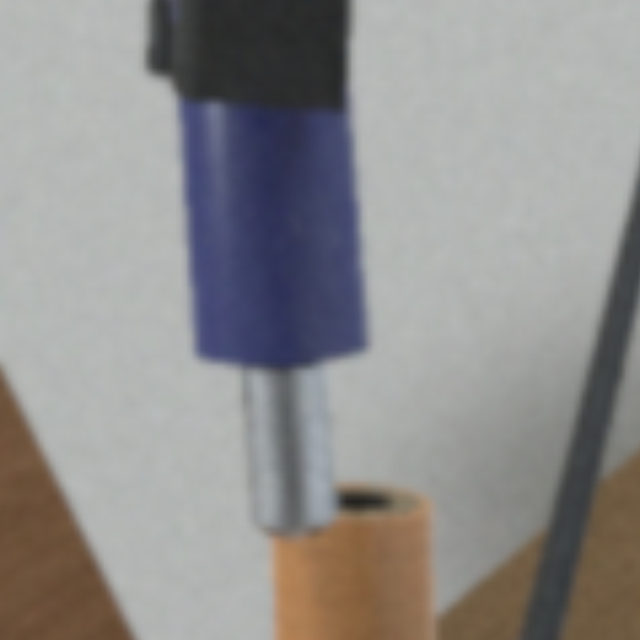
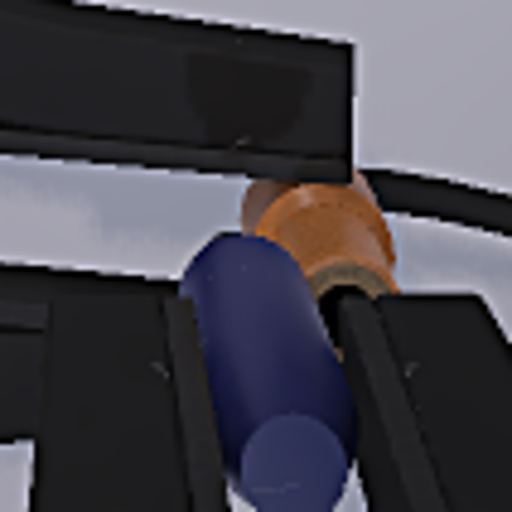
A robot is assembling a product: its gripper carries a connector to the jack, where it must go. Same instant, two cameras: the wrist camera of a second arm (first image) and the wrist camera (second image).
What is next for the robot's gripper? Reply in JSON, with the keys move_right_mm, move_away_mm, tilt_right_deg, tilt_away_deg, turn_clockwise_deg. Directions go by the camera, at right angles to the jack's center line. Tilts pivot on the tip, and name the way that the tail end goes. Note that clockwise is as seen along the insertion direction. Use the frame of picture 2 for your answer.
{"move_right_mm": 8.2, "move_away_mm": 8.2, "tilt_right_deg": -1, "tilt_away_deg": 3, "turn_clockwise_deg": 0}
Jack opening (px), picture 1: [351, 501]
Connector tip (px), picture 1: [294, 530]
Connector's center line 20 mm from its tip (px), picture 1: [271, 203]
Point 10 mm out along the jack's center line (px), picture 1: [348, 346]
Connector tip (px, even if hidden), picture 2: [230, 260]
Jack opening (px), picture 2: [345, 317]
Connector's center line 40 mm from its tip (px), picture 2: [289, 454]
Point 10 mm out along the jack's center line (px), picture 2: [364, 368]
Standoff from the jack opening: 0.7 mm
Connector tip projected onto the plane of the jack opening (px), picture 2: [229, 257]
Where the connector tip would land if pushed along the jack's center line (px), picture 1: [294, 541]
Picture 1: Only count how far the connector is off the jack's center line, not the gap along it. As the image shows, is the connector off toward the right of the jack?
No
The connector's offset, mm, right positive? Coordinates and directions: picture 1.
-3.8 mm
